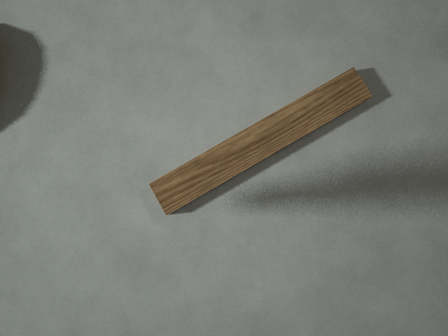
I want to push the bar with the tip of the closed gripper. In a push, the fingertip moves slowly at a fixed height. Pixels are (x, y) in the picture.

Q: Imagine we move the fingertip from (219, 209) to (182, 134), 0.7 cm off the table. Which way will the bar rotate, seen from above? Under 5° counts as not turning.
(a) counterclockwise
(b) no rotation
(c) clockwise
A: c
